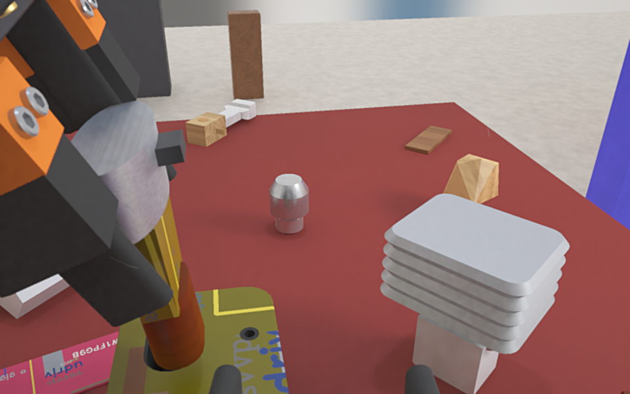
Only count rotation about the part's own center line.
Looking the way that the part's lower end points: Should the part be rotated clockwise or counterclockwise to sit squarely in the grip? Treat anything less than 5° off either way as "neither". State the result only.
neither
